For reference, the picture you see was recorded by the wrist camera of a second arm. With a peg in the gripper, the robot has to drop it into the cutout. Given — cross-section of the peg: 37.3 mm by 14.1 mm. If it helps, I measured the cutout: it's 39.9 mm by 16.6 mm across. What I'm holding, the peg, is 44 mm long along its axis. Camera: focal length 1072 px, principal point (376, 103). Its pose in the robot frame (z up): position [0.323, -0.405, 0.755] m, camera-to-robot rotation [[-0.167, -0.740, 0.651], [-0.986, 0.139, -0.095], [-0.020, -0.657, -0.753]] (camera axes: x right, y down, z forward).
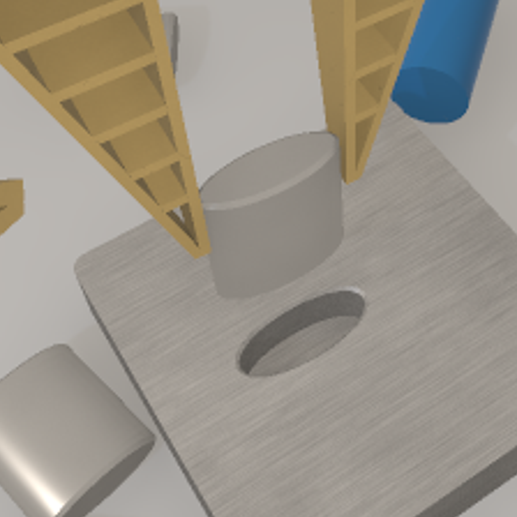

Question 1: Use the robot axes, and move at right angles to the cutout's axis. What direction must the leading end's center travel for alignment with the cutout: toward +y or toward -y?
-y
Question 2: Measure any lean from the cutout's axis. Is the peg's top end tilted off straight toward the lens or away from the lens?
Toward the lens, 2 degrees.
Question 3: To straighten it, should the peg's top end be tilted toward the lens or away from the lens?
Away from the lens, 2 degrees.
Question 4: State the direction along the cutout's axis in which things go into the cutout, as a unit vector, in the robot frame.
[0.00, 0.00, -1.00]
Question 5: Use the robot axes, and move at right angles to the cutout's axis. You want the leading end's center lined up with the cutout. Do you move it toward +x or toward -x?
-x
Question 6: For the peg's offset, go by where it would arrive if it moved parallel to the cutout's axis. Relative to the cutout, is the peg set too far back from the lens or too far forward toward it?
Too far back from the lens, 5.9 mm.
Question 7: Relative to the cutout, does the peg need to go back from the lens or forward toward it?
Forward toward the lens, 5.9 mm.
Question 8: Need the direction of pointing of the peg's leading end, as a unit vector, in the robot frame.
[0.04, 0.01, -1.00]
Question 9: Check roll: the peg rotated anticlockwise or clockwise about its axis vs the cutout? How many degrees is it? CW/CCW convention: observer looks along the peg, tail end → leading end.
3 deg clockwise
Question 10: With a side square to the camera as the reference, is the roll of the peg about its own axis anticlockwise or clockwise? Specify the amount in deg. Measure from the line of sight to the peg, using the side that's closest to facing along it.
21 deg anticlockwise
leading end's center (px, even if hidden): (281, 263)
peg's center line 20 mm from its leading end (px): (275, 222)
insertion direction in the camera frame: [0.02, 0.66, 0.75]
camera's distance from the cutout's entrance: 30.7 cm
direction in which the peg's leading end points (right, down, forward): [0.00, 0.63, 0.77]
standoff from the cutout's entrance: 26.3 mm
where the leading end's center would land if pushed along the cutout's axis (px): (289, 314)
